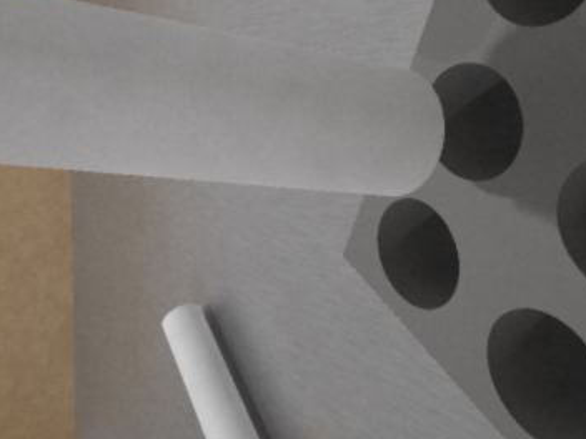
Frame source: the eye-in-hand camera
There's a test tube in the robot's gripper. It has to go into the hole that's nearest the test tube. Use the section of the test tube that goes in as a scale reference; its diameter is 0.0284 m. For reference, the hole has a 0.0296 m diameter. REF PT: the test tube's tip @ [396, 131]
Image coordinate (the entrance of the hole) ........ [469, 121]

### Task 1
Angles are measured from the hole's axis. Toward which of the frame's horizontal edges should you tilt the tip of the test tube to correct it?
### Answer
Toward the top edge
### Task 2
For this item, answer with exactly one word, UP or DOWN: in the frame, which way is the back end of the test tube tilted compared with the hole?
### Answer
UP
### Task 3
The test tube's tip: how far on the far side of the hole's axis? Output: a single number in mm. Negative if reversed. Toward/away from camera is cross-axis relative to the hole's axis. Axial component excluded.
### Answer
-4
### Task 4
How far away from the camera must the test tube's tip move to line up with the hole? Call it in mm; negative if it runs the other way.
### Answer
4
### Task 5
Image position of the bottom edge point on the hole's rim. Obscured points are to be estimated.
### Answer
[476, 181]
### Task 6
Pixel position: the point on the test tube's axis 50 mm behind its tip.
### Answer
[200, 103]
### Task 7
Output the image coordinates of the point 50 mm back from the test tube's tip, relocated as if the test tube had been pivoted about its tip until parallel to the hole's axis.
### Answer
[198, 146]
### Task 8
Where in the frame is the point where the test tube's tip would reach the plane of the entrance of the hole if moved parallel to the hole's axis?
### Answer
[482, 125]
